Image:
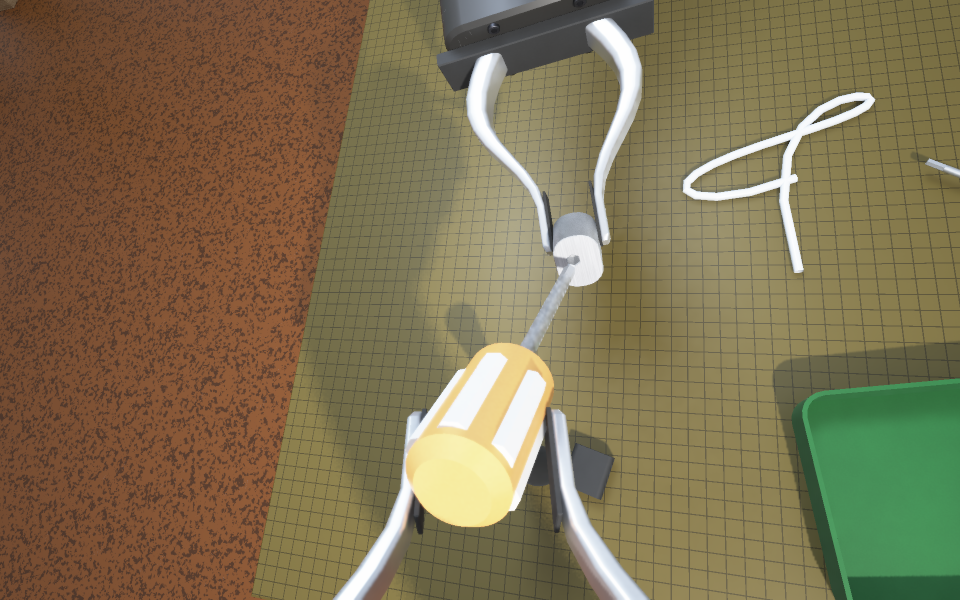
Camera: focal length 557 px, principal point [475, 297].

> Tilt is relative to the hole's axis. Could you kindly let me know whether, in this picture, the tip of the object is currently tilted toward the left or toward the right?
The tip is tilted toward the right.

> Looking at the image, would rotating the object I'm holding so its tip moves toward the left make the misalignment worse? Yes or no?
No

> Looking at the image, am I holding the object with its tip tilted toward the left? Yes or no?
No

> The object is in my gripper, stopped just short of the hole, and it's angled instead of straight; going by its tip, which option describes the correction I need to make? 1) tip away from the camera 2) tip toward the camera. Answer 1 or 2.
2

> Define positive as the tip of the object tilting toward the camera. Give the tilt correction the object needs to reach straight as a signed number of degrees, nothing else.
16

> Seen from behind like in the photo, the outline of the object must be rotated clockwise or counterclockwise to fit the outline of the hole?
counterclockwise

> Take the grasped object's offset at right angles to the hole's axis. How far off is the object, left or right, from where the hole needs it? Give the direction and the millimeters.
1.4 mm left

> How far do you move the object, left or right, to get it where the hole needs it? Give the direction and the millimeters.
1.4 mm right
